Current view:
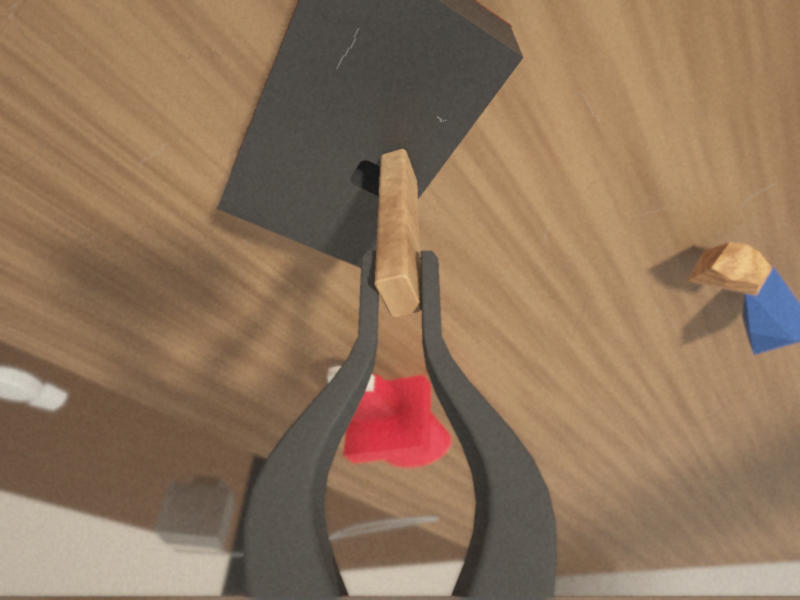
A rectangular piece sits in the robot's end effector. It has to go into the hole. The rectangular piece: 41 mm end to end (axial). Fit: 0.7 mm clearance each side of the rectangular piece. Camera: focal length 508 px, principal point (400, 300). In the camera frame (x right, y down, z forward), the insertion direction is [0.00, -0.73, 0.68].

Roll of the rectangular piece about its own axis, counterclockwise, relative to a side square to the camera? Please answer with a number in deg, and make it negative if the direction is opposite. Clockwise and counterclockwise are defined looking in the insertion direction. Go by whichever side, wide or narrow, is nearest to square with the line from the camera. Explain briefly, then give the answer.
Across its tip, its midline runs from (386, 173) to (411, 165)
Square to the camera, that would run from (386, 169) to (412, 169)
So it's rolled about 19° counterclockwise
So: +19
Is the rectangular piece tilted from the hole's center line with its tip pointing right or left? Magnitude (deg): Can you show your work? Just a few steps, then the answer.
Tip at (399, 169)
30 mm back along its center line: (399, 255)
If it were straight, that would be at (399, 255)
The difference has a component of 0.0 px left
At about 5.15 px/mm, that's 0.0 / 5.15 = 0.0 mm
Its rear end leans asin(0.0 / 30) = 0° that way
So: 0°
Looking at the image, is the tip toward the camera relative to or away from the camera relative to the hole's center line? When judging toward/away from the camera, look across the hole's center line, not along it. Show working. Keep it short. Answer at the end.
Tip at (399, 169), hole at (377, 180)
Gap along the axis ≈ 0.2 mm
Pushed straight in, it lands at (399, 169)
Its miss has a component of 12.3 px toward the camera
Scale that way ≈ 3.64 px/mm
Offset = 12.3 / 3.64 = 3.4 mm
So: Toward
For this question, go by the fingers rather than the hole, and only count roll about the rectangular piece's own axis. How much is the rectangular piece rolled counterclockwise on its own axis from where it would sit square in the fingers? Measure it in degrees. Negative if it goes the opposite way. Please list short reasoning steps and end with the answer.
Across its tip, its midline runs from (386, 173) to (411, 165)
Square in the fingers, that would run from (386, 169) to (412, 169)
So it's rolled about 18° counterclockwise
So: +18
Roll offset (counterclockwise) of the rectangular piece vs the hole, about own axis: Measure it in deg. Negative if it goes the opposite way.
-41
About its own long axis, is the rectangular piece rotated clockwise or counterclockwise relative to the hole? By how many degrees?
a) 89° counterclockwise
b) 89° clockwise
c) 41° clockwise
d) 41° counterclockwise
c
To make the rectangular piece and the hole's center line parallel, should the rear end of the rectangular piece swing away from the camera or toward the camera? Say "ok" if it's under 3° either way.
ok
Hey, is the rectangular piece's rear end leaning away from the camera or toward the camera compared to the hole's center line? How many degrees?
0°
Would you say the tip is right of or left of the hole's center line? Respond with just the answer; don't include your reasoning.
Right
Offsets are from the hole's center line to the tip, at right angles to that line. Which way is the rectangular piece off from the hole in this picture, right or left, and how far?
Right, 5.2 mm
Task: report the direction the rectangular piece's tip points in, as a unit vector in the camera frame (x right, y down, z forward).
[0.00, -0.73, 0.68]
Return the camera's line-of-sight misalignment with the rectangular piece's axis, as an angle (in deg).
33°
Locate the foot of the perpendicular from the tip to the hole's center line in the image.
(377, 181)
